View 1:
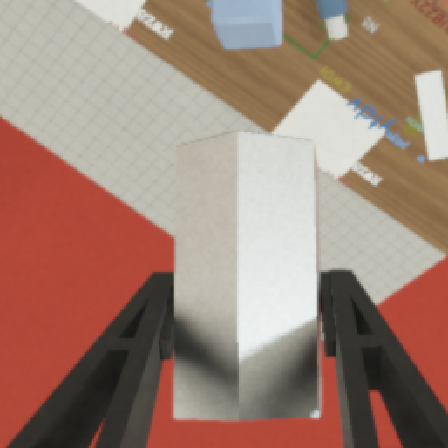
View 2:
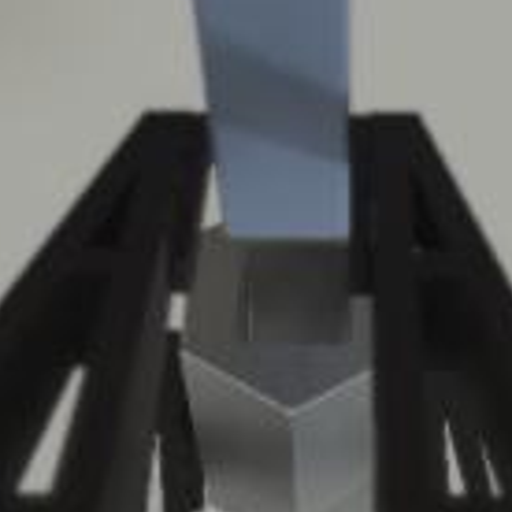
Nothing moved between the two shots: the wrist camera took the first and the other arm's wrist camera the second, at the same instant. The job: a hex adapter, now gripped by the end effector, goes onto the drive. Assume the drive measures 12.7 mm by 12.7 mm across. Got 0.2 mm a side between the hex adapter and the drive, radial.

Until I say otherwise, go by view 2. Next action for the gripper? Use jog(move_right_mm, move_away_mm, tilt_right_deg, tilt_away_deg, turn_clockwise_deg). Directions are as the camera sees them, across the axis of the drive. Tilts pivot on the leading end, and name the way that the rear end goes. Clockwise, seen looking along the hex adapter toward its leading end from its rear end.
jog(-0.1, -0.1, 0, 0, 0)

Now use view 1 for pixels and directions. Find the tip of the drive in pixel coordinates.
(248, 36)

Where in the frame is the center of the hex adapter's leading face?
(249, 153)

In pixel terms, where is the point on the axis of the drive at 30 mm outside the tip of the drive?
(249, 183)

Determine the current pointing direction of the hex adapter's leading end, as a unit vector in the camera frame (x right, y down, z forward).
[-0.01, -0.99, 0.14]

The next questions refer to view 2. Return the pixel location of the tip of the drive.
(287, 188)

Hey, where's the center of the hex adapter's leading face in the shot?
(294, 293)

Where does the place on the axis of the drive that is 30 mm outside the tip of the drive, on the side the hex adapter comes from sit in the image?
(295, 317)

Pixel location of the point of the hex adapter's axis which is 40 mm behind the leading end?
(300, 427)

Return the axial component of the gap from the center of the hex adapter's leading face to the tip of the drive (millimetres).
24.0 mm

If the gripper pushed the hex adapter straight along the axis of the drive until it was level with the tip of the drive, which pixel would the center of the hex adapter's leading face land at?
(288, 186)

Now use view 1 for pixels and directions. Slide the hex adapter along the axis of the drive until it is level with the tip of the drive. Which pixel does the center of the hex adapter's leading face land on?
(248, 36)

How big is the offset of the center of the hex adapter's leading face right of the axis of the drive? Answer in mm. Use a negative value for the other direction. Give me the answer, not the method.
0.1
